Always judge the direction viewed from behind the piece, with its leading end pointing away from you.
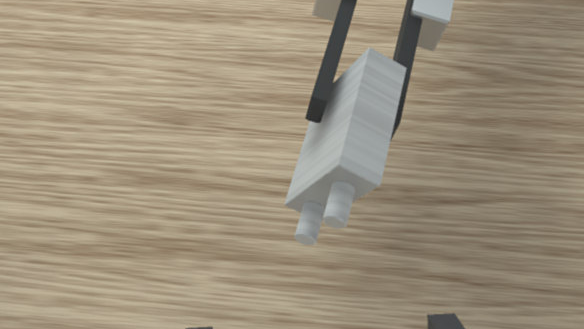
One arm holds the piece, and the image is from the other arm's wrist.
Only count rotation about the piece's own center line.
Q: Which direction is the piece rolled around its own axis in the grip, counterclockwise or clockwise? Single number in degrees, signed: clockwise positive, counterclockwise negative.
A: -18
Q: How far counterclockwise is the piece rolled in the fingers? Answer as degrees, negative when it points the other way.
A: 18
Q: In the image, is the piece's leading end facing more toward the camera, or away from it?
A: toward
